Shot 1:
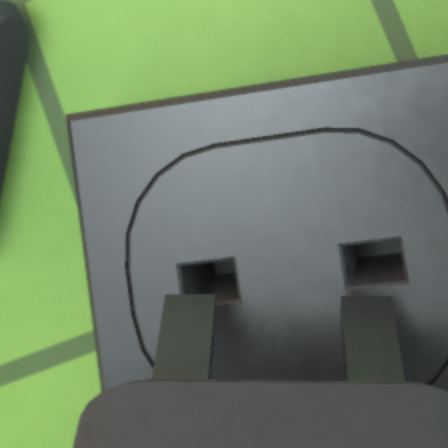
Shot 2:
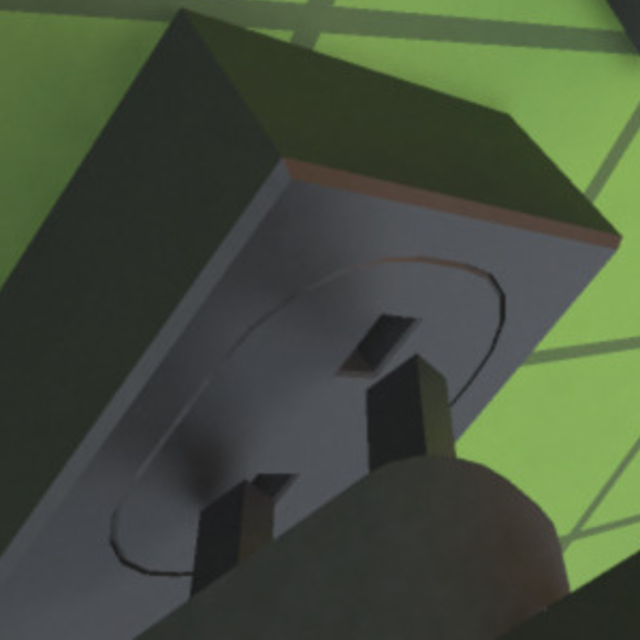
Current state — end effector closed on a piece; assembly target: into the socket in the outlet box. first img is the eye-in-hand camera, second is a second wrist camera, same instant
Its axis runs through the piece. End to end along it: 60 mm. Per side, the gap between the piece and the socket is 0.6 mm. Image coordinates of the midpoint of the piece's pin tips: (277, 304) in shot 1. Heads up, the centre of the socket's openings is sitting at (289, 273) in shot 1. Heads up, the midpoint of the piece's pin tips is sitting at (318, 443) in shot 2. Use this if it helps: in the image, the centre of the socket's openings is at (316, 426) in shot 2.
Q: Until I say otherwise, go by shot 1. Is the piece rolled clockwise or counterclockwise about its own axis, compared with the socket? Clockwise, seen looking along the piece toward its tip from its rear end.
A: Clockwise
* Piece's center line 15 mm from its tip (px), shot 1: (278, 406)

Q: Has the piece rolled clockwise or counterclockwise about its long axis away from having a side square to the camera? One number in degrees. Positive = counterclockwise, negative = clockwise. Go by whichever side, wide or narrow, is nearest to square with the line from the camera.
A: 0
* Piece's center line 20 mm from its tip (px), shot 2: (317, 631)
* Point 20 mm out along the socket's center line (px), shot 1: (259, 318)
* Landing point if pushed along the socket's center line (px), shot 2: (303, 415)

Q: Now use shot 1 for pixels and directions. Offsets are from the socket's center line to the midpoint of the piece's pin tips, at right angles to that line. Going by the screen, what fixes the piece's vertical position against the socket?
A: Bring it higher

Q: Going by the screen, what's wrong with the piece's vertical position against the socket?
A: It's low
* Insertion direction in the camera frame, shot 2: [-0.45, -0.56, 0.70]

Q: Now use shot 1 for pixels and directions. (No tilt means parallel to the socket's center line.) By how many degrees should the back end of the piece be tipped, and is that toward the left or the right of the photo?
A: 9°, toward the left.

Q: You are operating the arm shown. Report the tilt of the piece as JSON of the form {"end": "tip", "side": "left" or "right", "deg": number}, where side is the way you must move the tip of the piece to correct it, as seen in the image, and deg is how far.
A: {"end": "tip", "side": "right", "deg": 9}
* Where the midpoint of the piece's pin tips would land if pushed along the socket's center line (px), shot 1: (282, 297)

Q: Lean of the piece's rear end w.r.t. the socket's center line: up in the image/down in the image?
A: Down

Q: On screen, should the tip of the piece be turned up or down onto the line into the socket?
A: down

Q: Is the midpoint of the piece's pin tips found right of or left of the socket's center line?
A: Left

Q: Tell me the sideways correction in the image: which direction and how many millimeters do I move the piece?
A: Right, 1.0 mm

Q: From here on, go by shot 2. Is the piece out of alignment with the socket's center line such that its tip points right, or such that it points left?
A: Right

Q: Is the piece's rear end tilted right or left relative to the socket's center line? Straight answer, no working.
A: Left

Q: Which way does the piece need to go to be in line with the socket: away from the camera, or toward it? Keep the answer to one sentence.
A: It needs to go away from the camera.

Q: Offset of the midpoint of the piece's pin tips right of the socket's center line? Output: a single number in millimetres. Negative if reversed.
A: -0.6
